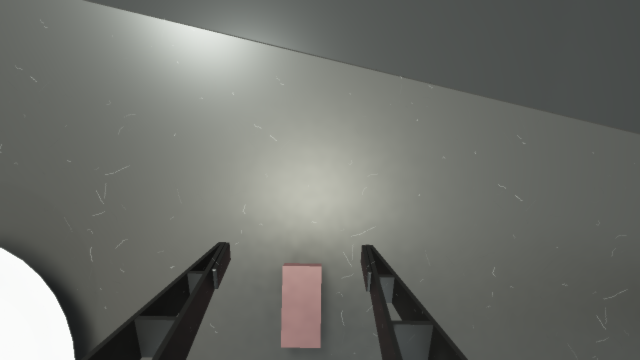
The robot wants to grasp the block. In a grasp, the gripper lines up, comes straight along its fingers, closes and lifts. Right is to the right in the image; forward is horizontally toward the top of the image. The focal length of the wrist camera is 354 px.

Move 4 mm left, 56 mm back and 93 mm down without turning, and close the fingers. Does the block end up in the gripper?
No

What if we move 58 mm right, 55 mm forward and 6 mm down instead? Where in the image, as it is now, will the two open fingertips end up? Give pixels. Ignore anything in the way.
[351, 137] and [473, 139]

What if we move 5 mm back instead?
[230, 262] and [361, 265]

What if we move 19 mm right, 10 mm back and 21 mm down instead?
[277, 266] and [393, 268]

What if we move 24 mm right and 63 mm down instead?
[291, 240] and [385, 241]

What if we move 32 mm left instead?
[162, 250] and [293, 253]

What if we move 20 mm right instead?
[272, 250] and [403, 253]

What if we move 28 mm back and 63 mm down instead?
[253, 285] and [349, 286]
